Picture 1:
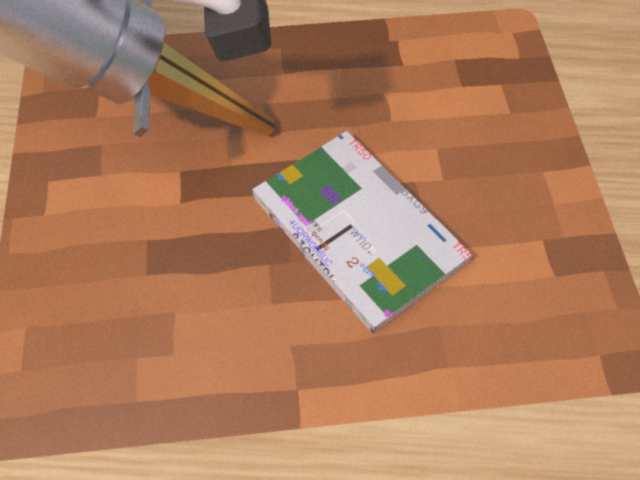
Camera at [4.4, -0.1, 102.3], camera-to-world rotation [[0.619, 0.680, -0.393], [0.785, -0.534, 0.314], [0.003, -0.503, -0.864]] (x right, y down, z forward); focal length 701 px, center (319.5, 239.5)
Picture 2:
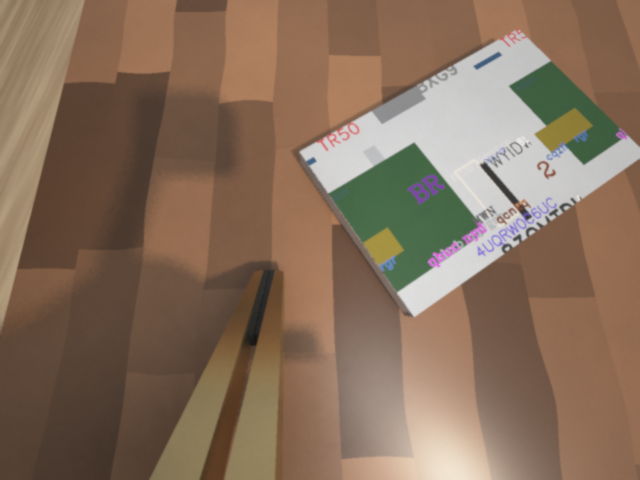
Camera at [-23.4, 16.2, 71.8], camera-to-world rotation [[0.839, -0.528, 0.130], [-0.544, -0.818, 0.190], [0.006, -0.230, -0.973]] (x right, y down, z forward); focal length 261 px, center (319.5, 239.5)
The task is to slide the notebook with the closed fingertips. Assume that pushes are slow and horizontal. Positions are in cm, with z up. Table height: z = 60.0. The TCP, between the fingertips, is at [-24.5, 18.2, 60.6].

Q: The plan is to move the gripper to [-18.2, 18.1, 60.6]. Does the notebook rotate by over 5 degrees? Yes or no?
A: No

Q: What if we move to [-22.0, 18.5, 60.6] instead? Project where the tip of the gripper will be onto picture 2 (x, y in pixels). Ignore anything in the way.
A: [316, 239]

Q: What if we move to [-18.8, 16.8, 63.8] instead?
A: [425, 207]
